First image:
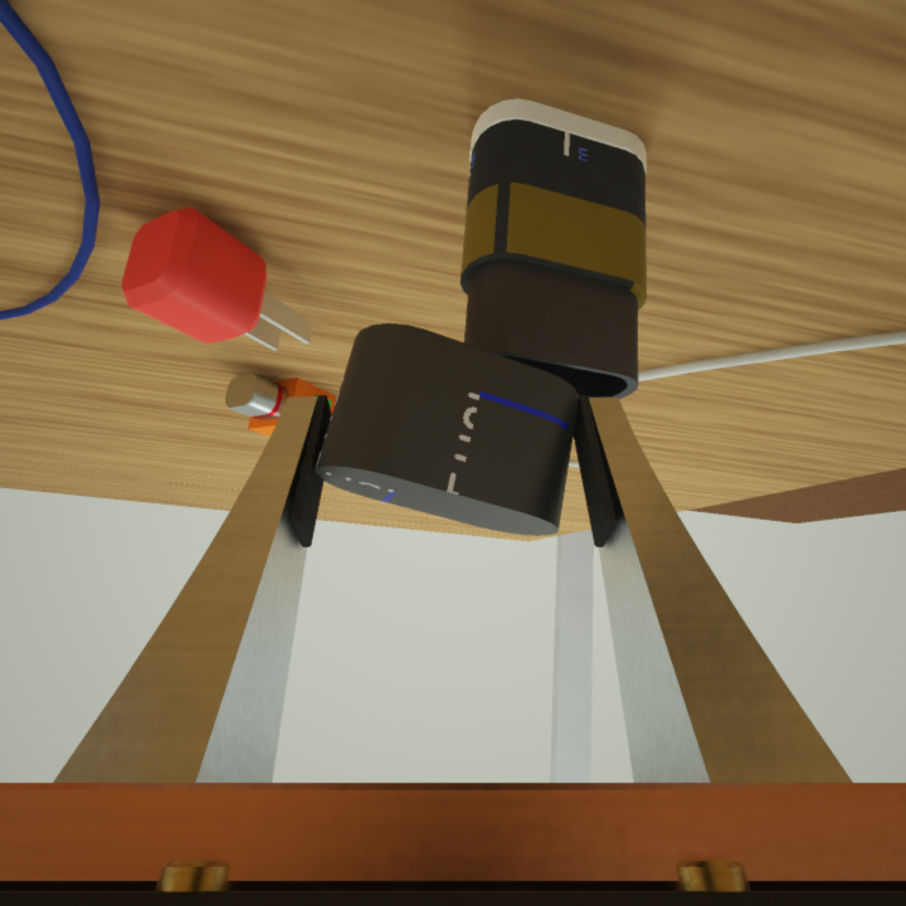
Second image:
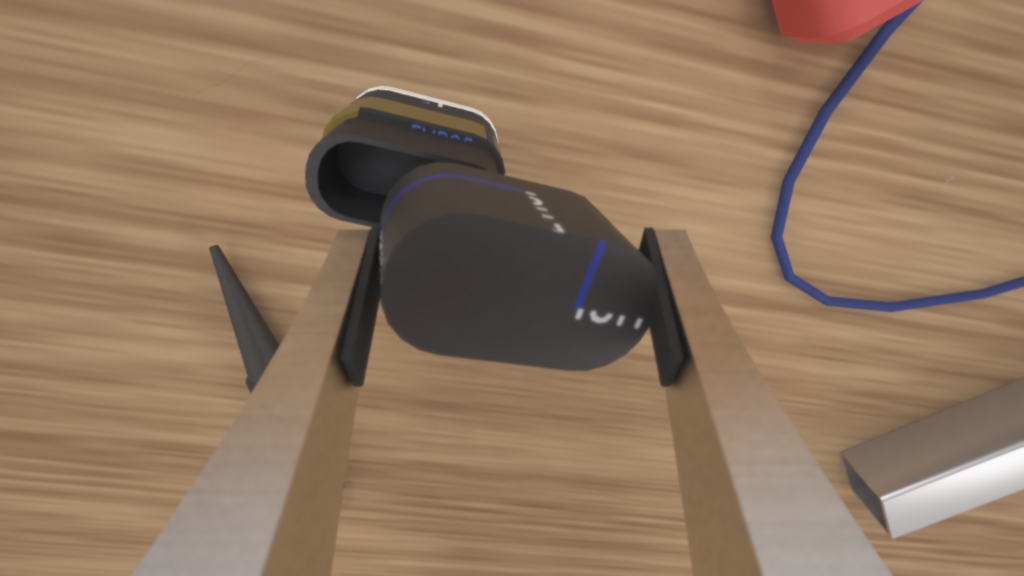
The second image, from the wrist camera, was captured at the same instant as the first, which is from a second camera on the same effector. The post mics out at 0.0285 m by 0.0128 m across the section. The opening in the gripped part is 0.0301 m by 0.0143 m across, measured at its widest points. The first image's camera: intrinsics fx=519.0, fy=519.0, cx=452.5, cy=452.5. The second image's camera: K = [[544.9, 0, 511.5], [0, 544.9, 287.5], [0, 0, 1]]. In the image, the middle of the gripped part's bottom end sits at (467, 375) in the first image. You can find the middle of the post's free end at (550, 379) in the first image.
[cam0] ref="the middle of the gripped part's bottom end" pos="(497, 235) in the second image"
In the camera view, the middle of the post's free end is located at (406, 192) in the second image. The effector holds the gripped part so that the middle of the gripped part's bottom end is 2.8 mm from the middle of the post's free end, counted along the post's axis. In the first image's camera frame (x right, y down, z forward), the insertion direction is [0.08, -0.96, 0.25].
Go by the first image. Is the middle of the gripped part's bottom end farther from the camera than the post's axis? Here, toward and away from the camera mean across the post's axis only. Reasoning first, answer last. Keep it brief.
The first image: leading end at (467, 375), post at (550, 379)
The second image: leading end at (497, 235), post at (406, 192)
Let g be the gap along the axis, d the offset away from the first image's camera, and s the offset to the right in the first image
s ≈ -12.5 mm
In the first image it looks -0.5 mm out along the axis: 0.92 g + 0.39 d + 0.03 s = -0.5
In the second image it looks 1.5 mm out along the axis: 0.3 g - 0.85 d + 0.43 s = 1.5
Solving: g = 2.9 mm, d = -7.1 mm
=> No
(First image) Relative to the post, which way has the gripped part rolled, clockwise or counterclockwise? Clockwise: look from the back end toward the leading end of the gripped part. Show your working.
Across its leading end, its midline runs from (355, 337) to (569, 409)
Matched to the post, that would run from (355, 339) to (571, 408)
So it's rolled about 2° clockwise
=> Clockwise
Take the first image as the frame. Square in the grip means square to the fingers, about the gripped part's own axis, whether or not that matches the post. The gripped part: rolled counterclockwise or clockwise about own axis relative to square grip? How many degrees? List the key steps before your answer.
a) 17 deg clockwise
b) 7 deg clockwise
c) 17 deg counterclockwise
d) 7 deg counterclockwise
Across its leading end, its midline runs from (355, 337) to (569, 409)
Square in the fingers, that would run from (356, 353) to (582, 397)
So it's rolled about 17° clockwise
=> a
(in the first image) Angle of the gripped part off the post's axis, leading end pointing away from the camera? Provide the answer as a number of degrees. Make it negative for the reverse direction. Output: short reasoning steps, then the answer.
If it were straight, the gripped part would be seen about 67° from end-on
It's seen about 65° from end-on
Its back end leans 67 - 65 = 2° closer to the camera, so its leading end points farther from the camera
=> 2
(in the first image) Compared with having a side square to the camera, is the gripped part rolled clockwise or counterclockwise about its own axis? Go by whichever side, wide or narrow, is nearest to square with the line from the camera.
Clockwise
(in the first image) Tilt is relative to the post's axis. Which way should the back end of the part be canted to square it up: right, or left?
It should be canted right.
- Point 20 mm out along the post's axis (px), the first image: (545, 504)
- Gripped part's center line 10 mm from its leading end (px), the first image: (453, 438)
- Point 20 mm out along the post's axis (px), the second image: (389, 243)
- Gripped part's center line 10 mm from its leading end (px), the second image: (511, 264)
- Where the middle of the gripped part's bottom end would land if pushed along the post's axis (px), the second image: (496, 228)
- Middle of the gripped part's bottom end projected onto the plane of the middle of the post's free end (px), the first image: (469, 357)
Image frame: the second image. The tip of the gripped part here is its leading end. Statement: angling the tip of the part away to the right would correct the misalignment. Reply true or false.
true
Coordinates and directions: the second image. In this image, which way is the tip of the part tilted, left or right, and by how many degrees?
Left, 8 degrees
